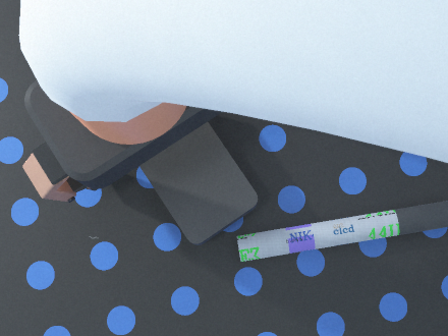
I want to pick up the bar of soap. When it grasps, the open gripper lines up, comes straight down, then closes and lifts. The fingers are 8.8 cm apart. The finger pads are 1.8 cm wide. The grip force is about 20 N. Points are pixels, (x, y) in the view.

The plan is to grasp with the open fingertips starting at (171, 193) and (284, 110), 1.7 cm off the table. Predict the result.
A finger hits the bar of soap on the way in.
